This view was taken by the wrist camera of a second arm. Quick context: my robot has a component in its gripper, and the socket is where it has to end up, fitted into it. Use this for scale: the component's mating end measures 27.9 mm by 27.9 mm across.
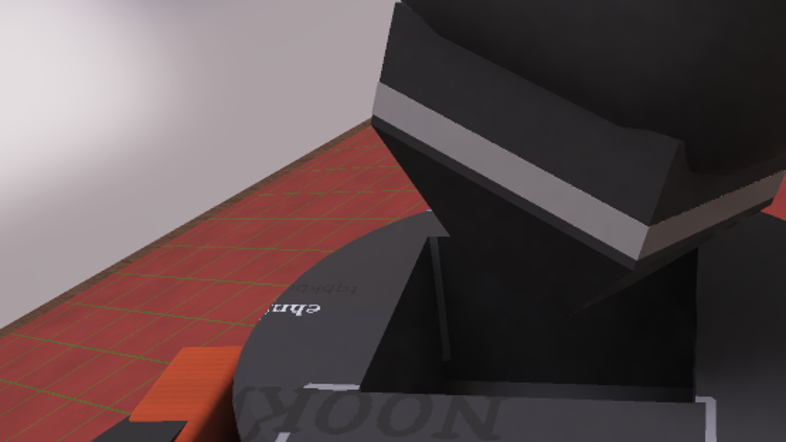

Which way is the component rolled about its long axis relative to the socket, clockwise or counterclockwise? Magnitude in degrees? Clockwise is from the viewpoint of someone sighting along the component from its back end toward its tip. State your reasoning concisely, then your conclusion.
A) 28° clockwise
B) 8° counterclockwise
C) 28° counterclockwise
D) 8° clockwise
Across its tip, its midline runs from (502, 248) to (596, 302)
Matched to the socket, that would run from (492, 257) to (605, 292)
So it's rolled about 28° clockwise
Answer: A
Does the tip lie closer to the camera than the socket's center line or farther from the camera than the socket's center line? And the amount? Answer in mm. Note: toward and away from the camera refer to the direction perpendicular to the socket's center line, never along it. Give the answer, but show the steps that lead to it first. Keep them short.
Tip at (548, 274), socket at (544, 309)
Gap along the axis ≈ 2.7 mm
Pushed straight in, it lands at (550, 298)
Its miss has a component of 9.9 px farther from the camera
Scale that way ≈ 5.19 px/mm
Offset = 9.9 / 5.19 = 1.9 mm
Answer: 1.9 mm farther
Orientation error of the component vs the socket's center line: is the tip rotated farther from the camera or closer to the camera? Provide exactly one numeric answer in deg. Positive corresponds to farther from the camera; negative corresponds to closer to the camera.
-2
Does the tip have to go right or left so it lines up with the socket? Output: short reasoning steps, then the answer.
Tip at (548, 274), socket at (544, 309)
Gap along the axis ≈ 2.7 mm
Pushed straight in, it lands at (550, 298)
Its miss has a component of 6.3 px right
Scale that way ≈ 10.14 px/mm
Offset = 6.3 / 10.14 = 0.6 mm
Answer: Left
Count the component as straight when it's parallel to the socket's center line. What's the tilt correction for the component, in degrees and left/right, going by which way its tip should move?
18° right
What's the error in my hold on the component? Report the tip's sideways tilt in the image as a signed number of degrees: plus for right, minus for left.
-18°
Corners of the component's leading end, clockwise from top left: (467, 261), (535, 236), (626, 287), (564, 318)
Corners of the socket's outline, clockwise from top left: (427, 236), (698, 241), (695, 403), (357, 391)
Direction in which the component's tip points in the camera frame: [-0.28, 0.82, 0.51]
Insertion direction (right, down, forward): [0.04, 0.82, 0.56]
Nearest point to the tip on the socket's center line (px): (543, 284)
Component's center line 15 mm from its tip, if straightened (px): (541, 129)
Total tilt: 18°
